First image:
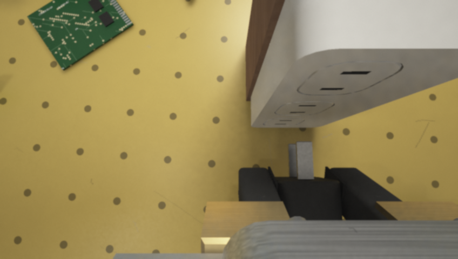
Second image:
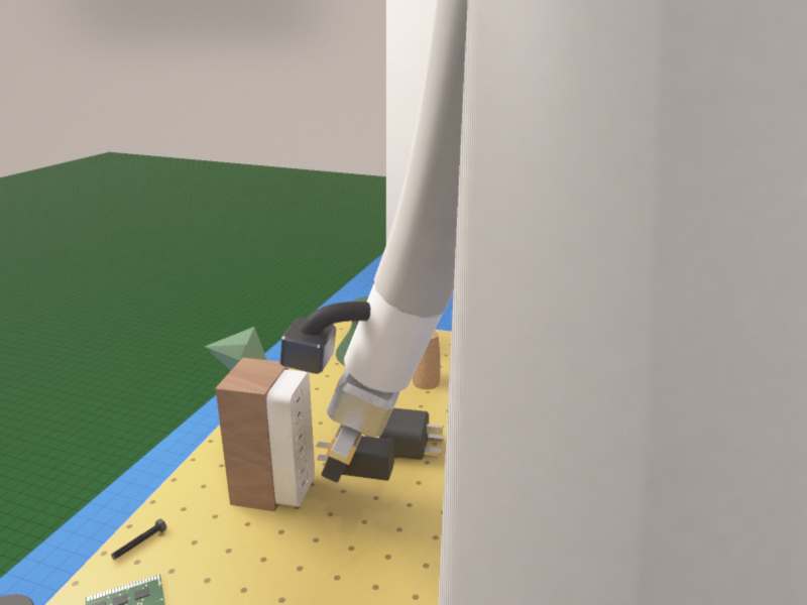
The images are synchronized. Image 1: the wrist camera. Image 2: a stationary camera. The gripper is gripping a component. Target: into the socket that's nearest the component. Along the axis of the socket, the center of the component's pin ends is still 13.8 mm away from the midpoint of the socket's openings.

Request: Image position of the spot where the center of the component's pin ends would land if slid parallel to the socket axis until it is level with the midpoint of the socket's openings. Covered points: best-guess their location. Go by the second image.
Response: [301, 448]
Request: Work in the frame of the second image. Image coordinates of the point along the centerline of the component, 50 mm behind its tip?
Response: [377, 458]
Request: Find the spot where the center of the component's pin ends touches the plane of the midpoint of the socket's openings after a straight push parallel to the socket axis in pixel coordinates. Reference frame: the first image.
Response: [297, 112]
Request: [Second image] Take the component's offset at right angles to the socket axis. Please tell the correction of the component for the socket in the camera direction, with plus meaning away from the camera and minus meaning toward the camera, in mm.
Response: -3.3 mm
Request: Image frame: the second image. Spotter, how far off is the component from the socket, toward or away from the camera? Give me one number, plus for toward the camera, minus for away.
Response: -3.3 mm
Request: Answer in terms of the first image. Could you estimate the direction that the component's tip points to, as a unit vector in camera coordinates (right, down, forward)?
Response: [0.00, -0.99, 0.14]
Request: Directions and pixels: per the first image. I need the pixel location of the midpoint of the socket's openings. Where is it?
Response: [302, 109]
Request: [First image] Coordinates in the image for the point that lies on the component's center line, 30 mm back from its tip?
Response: [302, 213]
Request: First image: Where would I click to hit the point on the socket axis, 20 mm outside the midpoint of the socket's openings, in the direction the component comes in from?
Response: [304, 156]
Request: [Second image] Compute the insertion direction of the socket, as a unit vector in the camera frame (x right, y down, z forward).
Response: [-0.98, -0.09, 0.17]
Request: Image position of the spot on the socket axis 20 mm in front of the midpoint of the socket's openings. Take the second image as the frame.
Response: [324, 445]
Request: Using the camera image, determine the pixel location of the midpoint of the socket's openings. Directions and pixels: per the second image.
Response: [300, 442]
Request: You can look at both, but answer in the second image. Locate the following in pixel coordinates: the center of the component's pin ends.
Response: [317, 450]
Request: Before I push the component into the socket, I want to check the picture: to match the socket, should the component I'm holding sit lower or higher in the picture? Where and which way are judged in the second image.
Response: higher
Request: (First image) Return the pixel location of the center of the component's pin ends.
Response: [298, 142]
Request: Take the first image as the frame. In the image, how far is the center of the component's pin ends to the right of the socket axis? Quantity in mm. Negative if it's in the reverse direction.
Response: -1.9
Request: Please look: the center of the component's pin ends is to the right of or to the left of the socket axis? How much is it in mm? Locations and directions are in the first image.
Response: Left, 1.9 mm
